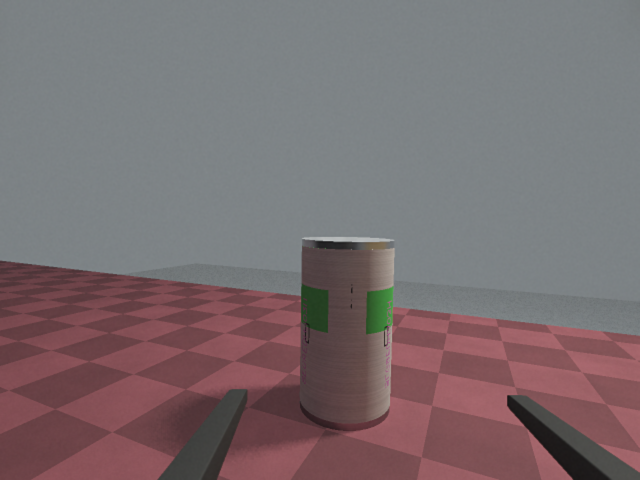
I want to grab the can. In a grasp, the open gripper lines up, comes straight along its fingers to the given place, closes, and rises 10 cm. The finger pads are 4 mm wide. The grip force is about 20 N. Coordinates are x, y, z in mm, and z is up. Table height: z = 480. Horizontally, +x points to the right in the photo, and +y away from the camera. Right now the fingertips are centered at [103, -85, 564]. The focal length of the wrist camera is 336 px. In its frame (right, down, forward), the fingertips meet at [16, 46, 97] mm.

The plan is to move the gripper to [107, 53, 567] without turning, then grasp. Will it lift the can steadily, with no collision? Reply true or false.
true

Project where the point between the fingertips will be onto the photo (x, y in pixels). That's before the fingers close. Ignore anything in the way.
[350, 290]

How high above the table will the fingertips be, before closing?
87 mm

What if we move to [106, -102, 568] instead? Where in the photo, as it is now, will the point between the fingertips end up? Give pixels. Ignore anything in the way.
[402, 416]

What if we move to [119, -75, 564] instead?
[421, 381]
